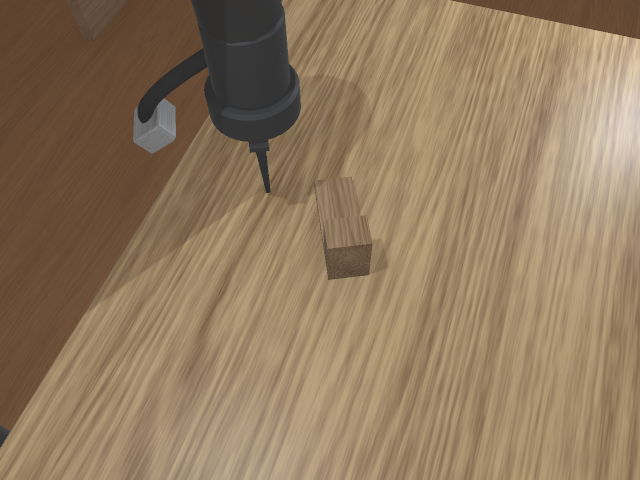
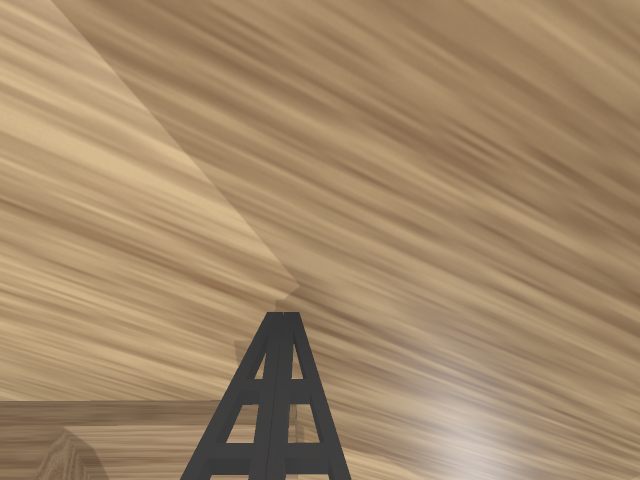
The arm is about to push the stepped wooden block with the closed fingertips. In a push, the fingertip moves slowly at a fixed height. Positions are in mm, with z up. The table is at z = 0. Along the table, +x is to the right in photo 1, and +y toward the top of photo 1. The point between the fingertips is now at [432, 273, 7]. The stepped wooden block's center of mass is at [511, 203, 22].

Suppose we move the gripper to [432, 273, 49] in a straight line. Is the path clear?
Yes.
